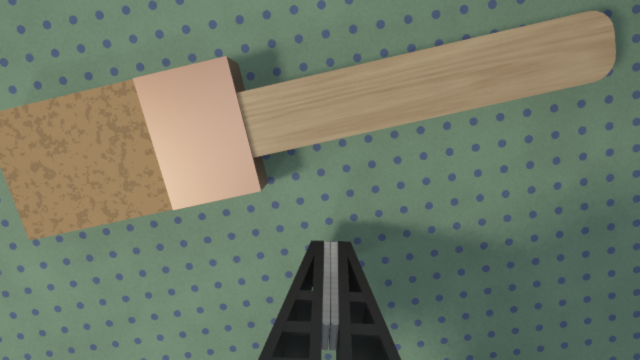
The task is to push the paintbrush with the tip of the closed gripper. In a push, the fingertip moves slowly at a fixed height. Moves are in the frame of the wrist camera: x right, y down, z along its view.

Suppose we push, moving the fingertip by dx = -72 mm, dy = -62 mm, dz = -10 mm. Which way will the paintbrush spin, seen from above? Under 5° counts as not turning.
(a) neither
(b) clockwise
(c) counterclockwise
b

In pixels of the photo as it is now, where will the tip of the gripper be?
(75, 41)
